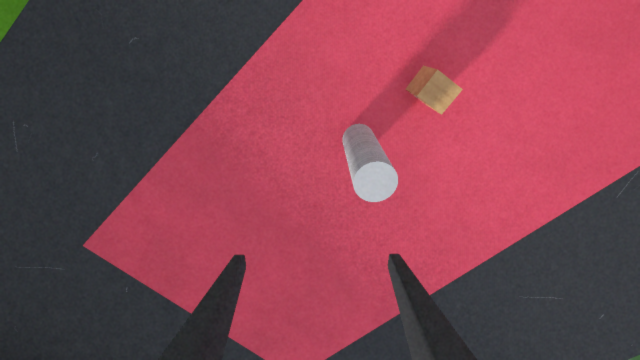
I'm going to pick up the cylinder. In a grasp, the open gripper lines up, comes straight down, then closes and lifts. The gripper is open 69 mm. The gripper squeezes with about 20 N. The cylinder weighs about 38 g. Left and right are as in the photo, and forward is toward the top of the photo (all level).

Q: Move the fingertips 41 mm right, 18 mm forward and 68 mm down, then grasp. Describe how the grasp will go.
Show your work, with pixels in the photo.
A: Open fingertips: (326, 170) and (430, 170)
Their height above the table: 54 mm
Way in: clear.
The fingers overlap it by 26 mm from their tips.
Width at the pads: 27 mm
Once gripped, the pads press on it head-on.
Weight: about 38 g
Center of mass: (365, 157), 4 mm horizontally from the middle of where it's gripped
The pads can hold that.
Answer: It's held firmly, and lifts cleanly.

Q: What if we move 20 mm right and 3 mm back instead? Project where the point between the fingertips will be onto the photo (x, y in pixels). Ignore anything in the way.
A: (358, 264)

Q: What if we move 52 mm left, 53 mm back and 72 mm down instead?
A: (249, 252)
